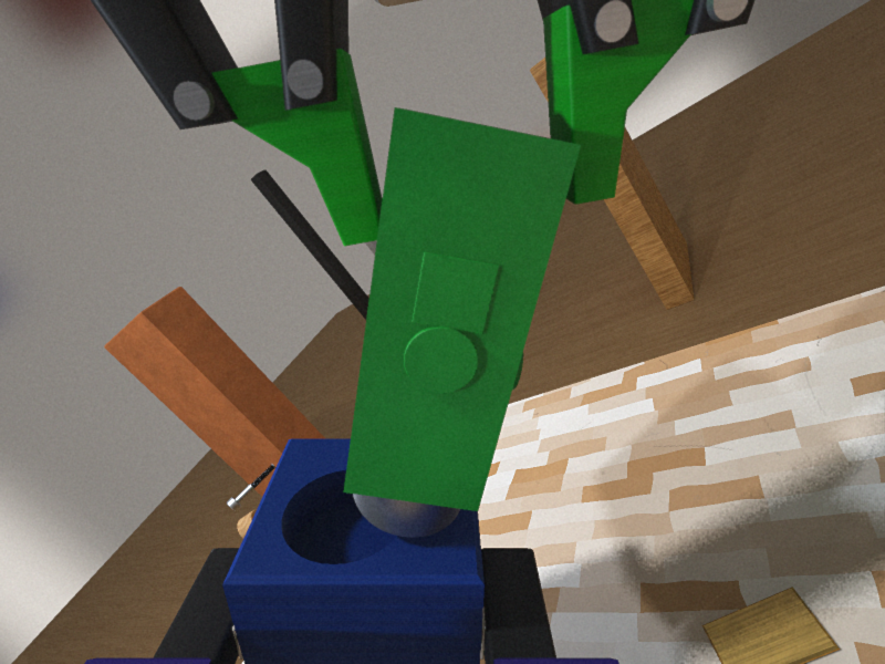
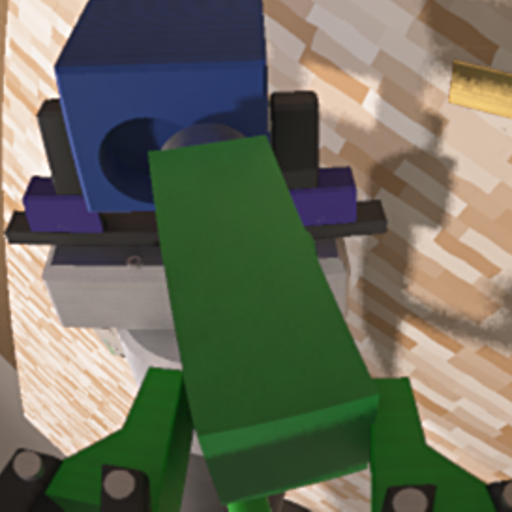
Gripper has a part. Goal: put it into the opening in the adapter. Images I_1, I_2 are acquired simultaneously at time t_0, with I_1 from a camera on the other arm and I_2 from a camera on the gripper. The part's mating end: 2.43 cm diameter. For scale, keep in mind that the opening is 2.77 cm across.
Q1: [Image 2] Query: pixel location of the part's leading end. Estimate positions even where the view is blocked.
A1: (205, 163)

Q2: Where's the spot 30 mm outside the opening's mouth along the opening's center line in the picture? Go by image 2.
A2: (139, 251)

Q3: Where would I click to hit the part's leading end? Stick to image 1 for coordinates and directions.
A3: (407, 496)

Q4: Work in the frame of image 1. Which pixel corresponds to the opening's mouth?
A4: (345, 511)

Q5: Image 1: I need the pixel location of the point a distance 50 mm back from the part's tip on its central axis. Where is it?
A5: (448, 287)

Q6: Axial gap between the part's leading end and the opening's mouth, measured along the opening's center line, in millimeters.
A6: 2.8 mm

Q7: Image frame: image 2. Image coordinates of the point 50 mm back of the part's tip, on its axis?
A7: (249, 324)

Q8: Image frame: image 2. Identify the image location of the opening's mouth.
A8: (152, 163)

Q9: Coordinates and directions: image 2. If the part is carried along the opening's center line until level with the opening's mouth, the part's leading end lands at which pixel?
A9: (205, 155)

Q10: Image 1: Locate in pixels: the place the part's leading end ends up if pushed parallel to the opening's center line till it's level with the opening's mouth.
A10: (407, 505)

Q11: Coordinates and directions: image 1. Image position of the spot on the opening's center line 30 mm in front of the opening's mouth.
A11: (333, 397)

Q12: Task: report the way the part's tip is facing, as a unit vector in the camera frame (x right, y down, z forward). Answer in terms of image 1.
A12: [-0.18, 0.90, 0.40]

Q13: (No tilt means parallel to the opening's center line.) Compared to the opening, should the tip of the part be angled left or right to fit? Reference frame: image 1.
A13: Right.

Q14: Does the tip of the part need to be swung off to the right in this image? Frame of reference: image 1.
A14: Yes.
